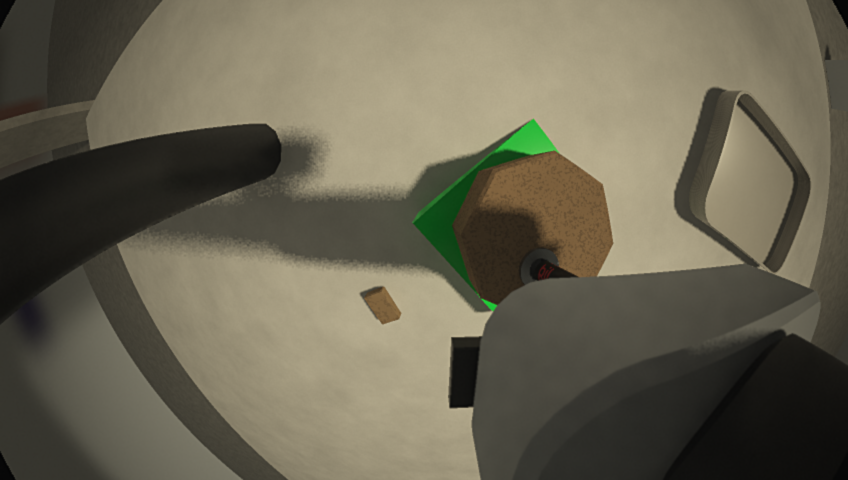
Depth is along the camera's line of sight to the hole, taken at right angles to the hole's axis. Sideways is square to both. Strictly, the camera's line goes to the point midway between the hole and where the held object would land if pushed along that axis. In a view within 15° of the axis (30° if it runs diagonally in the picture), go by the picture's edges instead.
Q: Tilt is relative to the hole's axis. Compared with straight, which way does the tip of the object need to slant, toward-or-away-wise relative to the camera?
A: Away from the camera
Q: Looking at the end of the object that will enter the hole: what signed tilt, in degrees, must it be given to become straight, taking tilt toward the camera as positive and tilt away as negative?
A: -5°
